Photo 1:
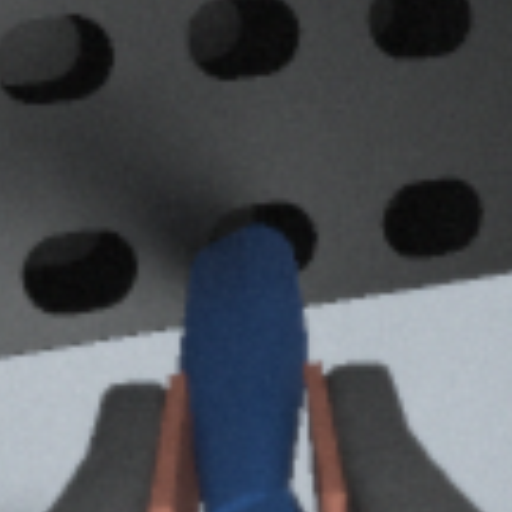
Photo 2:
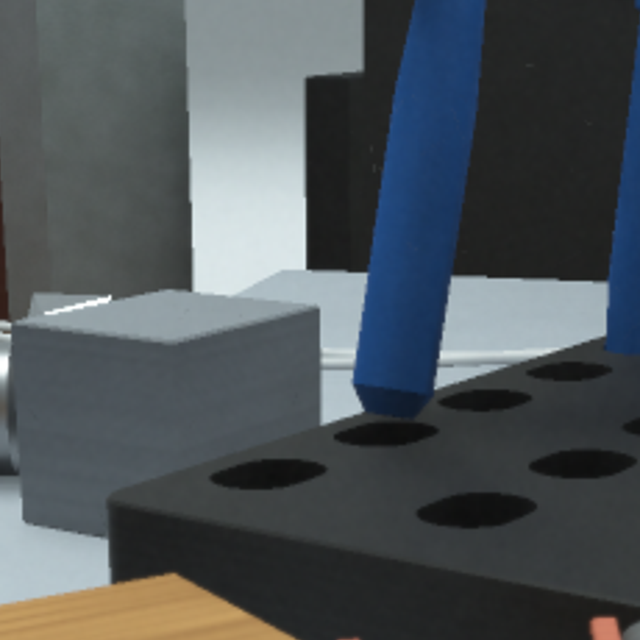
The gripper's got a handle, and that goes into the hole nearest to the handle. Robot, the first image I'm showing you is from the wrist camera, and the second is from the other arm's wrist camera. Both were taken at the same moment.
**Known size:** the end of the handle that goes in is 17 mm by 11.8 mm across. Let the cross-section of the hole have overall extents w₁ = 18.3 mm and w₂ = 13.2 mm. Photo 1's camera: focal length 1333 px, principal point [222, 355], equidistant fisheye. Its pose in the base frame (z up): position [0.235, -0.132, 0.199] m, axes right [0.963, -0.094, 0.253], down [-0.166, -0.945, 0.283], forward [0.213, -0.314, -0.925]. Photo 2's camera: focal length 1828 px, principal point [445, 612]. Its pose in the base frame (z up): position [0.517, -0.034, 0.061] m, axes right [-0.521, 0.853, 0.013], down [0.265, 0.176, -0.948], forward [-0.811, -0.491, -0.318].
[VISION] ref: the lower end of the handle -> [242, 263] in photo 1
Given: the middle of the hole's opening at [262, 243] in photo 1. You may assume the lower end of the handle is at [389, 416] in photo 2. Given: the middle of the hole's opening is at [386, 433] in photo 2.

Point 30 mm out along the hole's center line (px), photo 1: [323, 287]
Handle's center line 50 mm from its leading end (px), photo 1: [243, 364]
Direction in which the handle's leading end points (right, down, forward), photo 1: [0.01, -0.31, 0.95]
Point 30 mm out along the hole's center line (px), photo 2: [387, 232]
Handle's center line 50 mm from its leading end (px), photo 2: [438, 87]
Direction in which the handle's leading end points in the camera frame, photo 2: [-0.15, 0.98, 0.09]
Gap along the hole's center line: 1.7 mm
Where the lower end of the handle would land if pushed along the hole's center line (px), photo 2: [389, 426]
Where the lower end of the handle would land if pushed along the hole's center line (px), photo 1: [239, 261]

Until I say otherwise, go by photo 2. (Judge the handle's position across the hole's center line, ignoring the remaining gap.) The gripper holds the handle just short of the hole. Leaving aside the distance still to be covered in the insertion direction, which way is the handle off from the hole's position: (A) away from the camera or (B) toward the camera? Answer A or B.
A

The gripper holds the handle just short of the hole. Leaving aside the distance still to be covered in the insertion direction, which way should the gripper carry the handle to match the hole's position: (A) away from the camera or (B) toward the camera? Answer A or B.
B

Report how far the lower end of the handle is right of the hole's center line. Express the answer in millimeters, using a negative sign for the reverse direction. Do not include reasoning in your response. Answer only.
0.4

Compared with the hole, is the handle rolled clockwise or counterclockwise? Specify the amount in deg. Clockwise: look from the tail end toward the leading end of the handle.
Counterclockwise, 22.1°

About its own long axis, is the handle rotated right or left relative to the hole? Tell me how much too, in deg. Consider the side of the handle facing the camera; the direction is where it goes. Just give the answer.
Right, 22.1°

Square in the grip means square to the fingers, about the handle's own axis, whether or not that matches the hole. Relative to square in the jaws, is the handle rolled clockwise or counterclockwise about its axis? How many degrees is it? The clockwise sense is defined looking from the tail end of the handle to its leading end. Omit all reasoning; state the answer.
Counterclockwise, 22.1°

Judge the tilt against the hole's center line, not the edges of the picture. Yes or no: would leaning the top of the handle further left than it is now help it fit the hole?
yes

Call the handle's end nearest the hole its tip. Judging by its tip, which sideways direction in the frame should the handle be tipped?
Right

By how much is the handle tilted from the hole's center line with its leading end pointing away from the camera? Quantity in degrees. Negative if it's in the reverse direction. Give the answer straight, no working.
-12.8

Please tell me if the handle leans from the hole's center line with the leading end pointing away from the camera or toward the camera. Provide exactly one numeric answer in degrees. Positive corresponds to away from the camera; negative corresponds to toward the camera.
-12.8
